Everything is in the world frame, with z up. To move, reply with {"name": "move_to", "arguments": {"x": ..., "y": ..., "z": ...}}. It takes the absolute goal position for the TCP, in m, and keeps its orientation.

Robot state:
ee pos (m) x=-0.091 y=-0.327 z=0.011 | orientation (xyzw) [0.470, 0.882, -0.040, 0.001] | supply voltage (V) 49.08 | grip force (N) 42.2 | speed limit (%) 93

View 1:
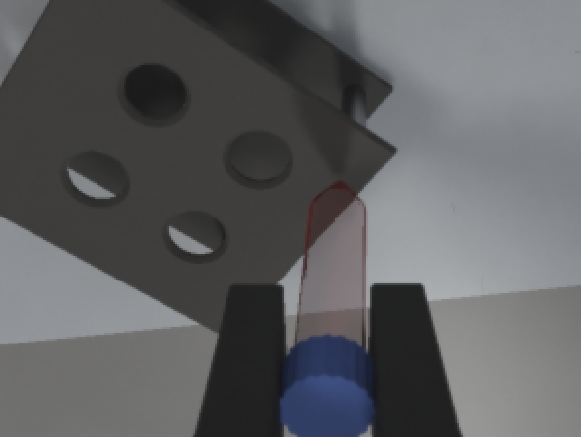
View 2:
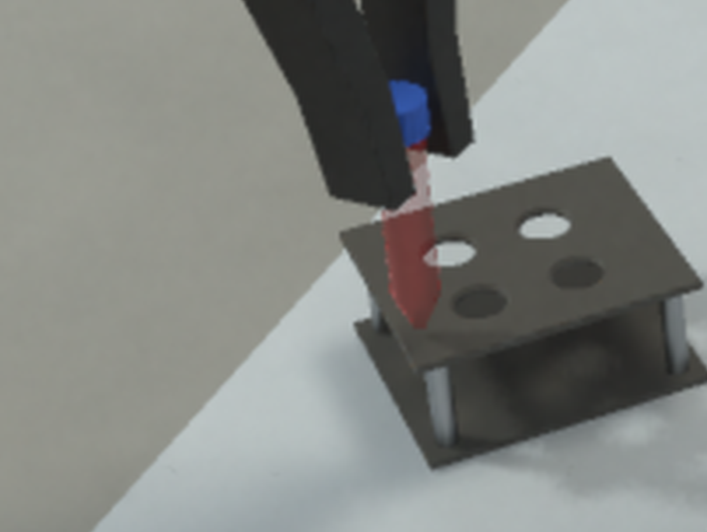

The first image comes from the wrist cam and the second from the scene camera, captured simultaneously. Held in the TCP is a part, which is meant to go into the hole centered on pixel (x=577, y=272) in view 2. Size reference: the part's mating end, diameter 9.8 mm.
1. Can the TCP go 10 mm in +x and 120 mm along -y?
{"name": "move_to", "arguments": {"x": -0.081, "y": -0.447, "z": 0.011}}
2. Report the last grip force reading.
42.2 N
